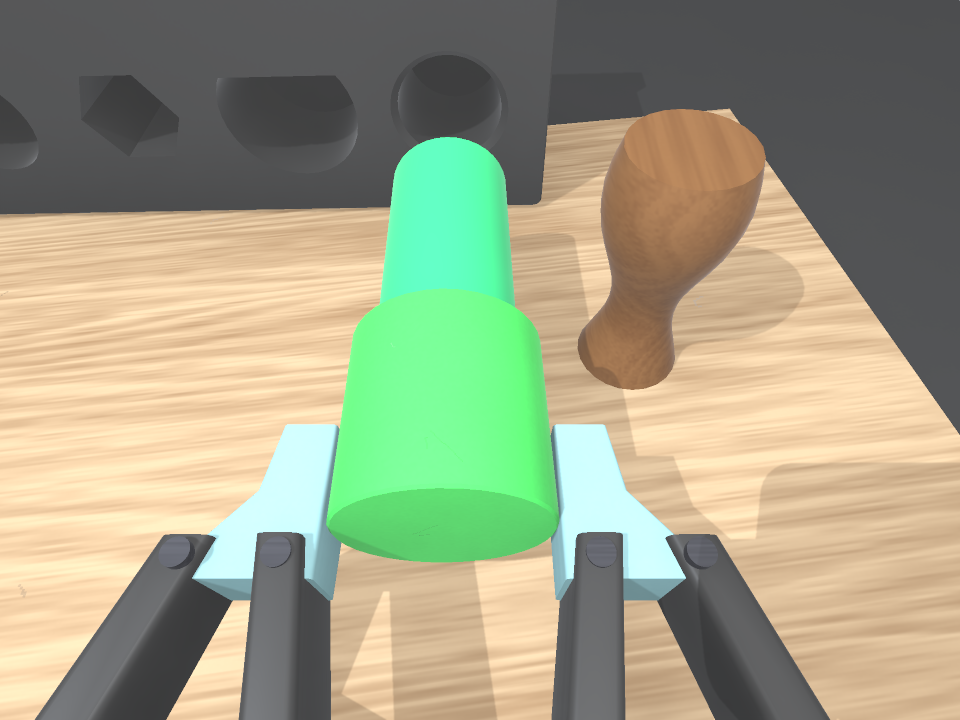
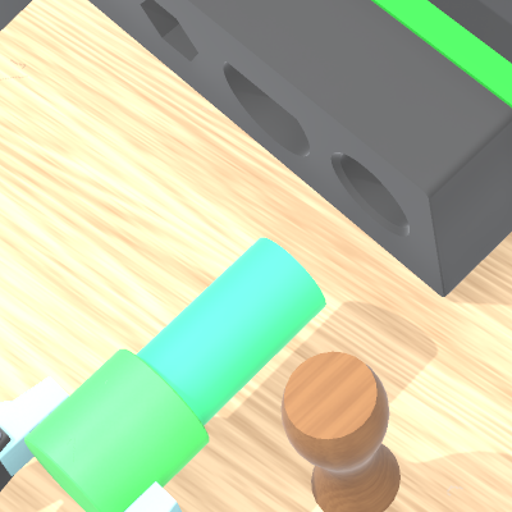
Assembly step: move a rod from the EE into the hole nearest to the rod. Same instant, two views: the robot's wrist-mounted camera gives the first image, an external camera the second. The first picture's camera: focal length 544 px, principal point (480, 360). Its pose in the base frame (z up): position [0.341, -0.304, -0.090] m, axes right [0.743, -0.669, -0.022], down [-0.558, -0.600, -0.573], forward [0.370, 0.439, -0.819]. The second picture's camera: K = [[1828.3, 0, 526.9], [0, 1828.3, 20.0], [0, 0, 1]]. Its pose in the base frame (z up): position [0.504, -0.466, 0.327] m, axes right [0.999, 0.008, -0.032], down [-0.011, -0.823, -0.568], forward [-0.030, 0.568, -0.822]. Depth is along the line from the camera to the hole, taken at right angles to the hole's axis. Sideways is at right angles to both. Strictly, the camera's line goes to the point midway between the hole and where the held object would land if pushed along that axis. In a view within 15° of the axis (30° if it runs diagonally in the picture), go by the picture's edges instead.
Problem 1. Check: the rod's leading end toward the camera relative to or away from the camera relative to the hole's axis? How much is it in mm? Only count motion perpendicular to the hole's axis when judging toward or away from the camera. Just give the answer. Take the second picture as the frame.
0 mm
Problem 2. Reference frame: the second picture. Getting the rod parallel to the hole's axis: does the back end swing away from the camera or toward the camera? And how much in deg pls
away, 0.8°
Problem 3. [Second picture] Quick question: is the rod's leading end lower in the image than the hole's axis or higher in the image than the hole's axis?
lower
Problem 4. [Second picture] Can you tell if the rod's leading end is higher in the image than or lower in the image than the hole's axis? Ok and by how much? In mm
lower, 1 mm
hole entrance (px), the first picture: (449, 111)
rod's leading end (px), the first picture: (449, 188)
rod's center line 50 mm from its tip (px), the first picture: (447, 338)
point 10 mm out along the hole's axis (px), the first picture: (448, 131)
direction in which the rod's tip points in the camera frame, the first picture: [-0.02, -0.82, 0.58]
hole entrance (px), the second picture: (370, 194)
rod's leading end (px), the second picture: (292, 272)
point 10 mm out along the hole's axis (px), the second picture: (347, 215)
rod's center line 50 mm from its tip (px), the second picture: (172, 387)
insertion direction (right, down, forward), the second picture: [0.67, -0.62, 0.40]
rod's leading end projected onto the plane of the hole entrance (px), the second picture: (372, 197)
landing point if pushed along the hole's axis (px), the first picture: (453, 113)
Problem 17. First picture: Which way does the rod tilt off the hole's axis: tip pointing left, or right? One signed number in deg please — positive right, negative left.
-1.2
